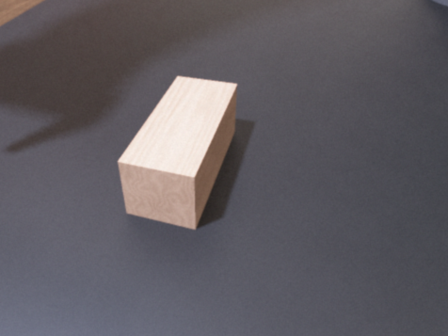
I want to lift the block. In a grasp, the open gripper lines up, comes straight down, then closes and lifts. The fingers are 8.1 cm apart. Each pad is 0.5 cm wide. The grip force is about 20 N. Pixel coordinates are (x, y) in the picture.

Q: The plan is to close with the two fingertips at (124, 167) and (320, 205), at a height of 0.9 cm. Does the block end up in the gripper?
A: Yes
